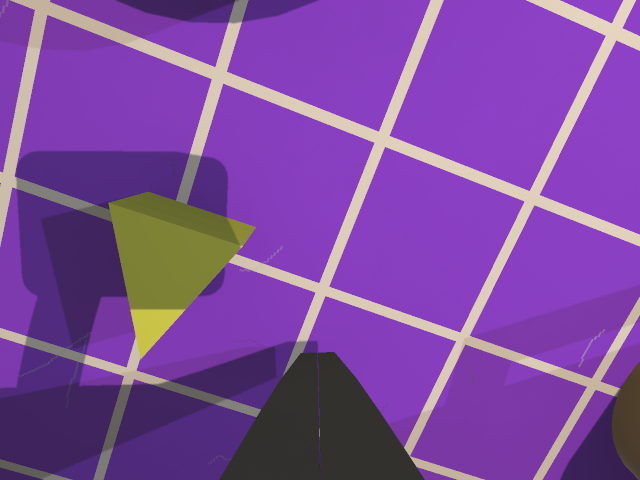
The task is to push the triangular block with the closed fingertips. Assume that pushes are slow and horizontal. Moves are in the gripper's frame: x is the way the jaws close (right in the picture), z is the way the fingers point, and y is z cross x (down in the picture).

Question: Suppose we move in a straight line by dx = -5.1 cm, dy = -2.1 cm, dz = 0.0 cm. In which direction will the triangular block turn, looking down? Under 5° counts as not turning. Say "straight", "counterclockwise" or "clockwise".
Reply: clockwise

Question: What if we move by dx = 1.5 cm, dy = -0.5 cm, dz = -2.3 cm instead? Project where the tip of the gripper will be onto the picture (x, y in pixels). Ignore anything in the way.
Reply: (373, 392)
